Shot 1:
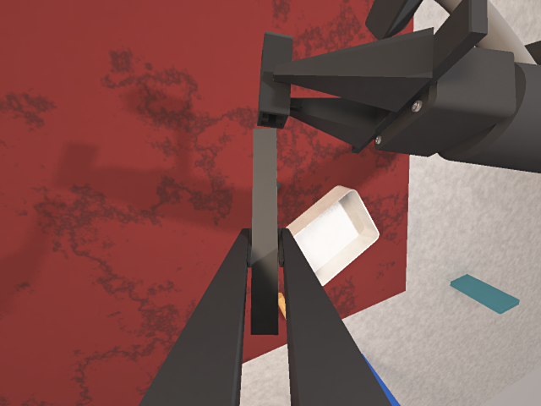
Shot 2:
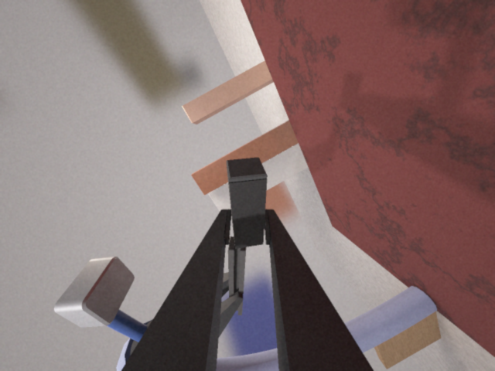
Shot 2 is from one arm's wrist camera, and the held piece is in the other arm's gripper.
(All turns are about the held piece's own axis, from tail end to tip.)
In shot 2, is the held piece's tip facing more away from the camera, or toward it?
Toward
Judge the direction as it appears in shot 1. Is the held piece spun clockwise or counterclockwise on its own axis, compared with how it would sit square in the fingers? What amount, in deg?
4 deg counterclockwise
